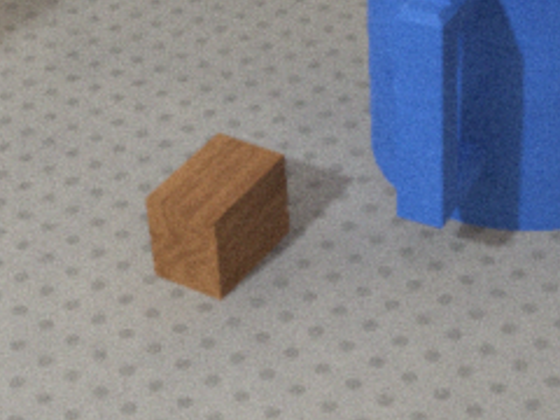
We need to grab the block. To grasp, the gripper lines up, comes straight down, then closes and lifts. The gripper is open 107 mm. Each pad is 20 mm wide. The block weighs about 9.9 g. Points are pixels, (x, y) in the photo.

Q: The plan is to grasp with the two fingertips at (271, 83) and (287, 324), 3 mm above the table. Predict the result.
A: It slips out as the fingers close.
